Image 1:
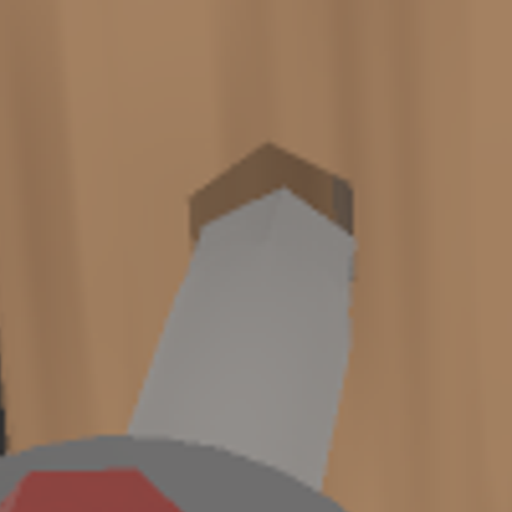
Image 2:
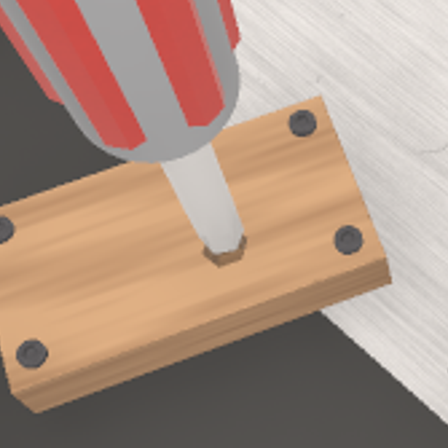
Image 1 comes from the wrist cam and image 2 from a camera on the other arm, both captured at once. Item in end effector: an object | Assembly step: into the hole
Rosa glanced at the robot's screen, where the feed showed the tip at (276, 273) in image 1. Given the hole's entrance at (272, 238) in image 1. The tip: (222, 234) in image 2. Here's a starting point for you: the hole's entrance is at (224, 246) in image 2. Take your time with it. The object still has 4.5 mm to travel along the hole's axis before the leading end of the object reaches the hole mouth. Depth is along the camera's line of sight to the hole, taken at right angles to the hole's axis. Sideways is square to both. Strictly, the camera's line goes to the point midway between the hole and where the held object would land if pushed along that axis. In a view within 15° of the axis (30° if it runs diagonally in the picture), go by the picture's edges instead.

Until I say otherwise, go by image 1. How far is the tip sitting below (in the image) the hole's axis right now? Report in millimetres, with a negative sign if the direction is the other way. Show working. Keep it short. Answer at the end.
Tip at (276, 273), hole at (272, 238)
Gap along the axis ≈ 4.5 mm
Pushed straight in, it lands at (268, 251)
Its miss has a component of 12.9 px toward the bottom of the picture
Scale that way ≈ 21.51 px/mm
Offset = 12.9 / 21.51 = 0.6 mm
=> 0.6
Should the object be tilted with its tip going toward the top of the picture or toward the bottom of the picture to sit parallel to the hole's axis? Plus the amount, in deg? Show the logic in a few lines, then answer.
Tip at (276, 273)
30 mm back along its center line: (218, 480)
If it were straight, that would be at (344, 445)
The difference has a component of 35.5 px toward the bottom of the picture
At about 25.09 px/mm, that's 35.5 / 25.09 = 1.4 mm
Its tail end leans asin(1.4 / 30) = 3° that way, so its tip points toward the top of the picture
=> down, 3 degrees
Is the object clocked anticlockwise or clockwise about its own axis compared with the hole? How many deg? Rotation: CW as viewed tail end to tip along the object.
clockwise, 8 degrees
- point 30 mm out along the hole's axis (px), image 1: (337, 401)
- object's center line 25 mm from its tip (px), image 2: (199, 183)
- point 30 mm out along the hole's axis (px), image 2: (181, 161)
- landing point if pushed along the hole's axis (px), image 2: (228, 246)
